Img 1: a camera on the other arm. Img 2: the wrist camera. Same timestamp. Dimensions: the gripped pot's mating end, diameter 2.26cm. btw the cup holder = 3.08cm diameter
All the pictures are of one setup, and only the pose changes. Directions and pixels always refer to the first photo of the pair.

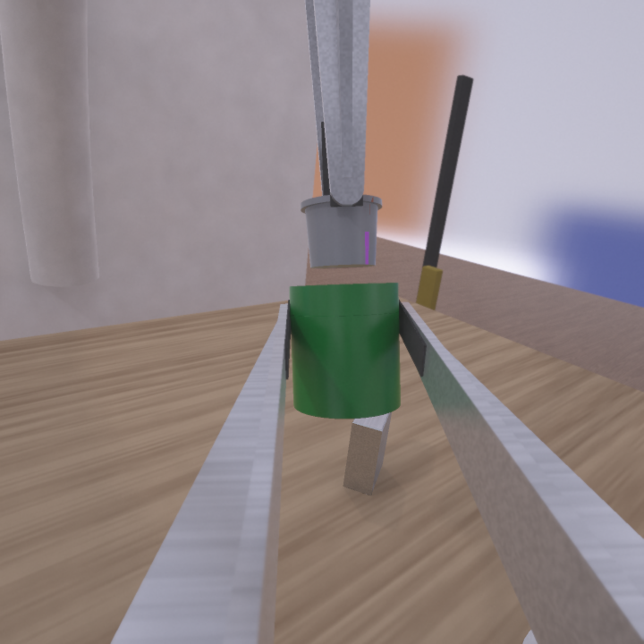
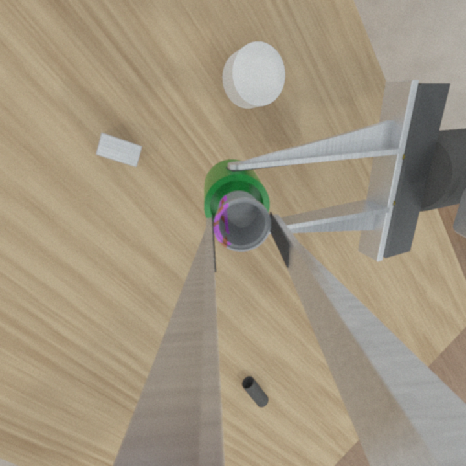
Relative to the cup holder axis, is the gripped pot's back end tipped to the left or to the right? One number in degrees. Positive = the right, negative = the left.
0

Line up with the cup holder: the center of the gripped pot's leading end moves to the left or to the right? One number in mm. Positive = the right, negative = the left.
0.0

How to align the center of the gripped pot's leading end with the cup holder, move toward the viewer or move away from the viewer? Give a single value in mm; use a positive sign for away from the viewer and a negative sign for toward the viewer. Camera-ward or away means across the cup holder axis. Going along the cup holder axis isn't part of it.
0.0
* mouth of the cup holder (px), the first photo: (343,284)
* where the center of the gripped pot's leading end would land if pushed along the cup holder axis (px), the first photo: (343,284)
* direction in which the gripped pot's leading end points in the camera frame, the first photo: [0.03, 1.00, 0.07]

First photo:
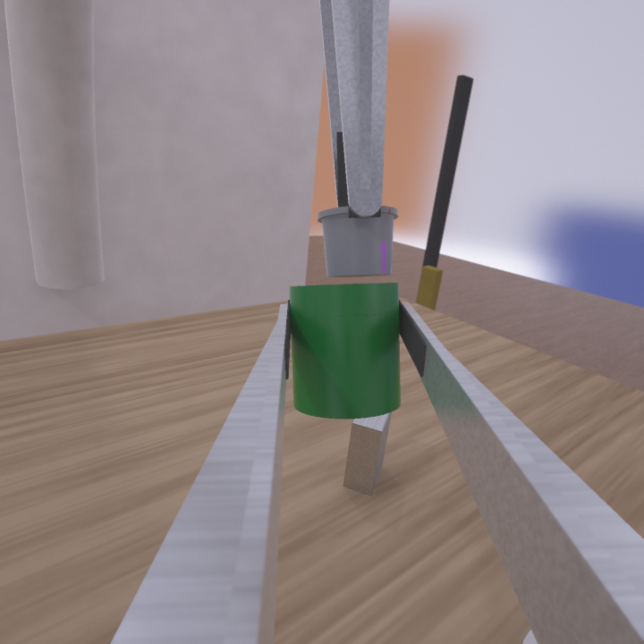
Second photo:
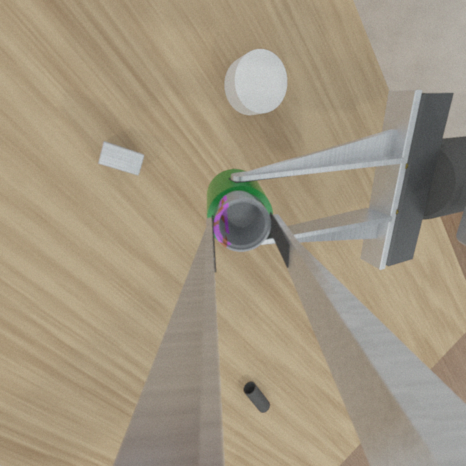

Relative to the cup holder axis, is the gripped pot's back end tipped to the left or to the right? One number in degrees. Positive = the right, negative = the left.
0

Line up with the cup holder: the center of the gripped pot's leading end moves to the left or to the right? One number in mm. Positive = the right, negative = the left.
-5.6

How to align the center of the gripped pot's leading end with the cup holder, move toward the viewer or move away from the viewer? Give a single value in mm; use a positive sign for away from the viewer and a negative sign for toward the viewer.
-2.2
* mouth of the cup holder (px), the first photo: (343,284)
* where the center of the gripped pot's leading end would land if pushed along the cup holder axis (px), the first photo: (359,284)
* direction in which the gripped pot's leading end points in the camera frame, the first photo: [0.03, 1.00, 0.07]

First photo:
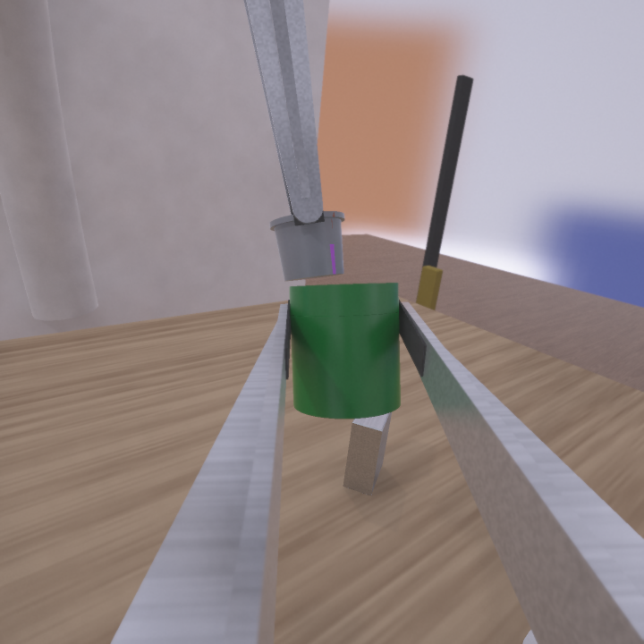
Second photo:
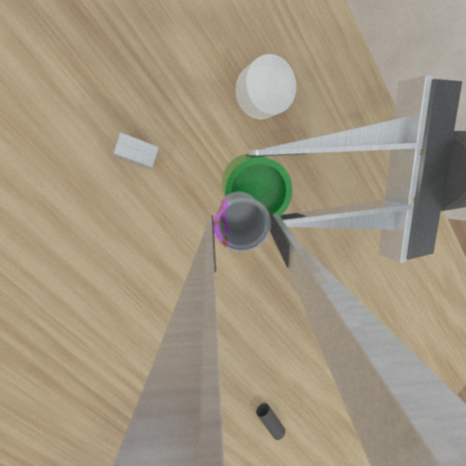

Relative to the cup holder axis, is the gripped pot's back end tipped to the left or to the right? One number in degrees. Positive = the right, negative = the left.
-5

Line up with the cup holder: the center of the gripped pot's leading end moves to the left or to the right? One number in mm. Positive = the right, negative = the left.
10.5

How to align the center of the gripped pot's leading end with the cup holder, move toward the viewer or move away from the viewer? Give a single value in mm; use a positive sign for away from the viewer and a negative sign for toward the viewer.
-11.5
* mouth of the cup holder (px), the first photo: (343,284)
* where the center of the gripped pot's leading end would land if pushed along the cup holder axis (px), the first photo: (314,286)
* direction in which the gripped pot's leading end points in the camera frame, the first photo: [0.12, 0.99, 0.07]

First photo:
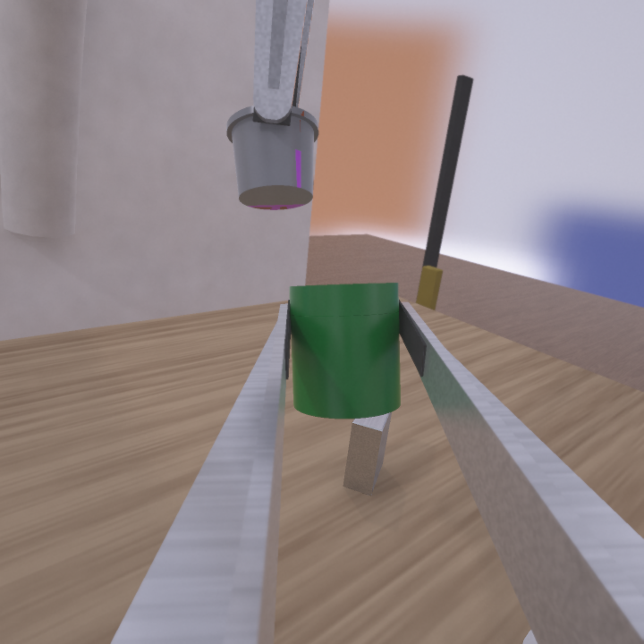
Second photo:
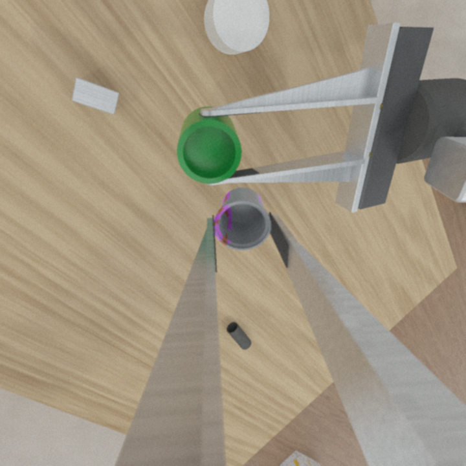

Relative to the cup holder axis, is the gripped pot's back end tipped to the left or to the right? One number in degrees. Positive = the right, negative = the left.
-1

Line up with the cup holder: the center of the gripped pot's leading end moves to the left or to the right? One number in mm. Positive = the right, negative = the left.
21.0

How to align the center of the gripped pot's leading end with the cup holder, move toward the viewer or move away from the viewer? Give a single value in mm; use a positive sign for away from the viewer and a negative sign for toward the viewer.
17.1
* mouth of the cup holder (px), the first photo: (343,284)
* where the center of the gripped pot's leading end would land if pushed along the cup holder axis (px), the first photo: (279,286)
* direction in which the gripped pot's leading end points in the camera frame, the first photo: [0.05, 1.00, -0.05]
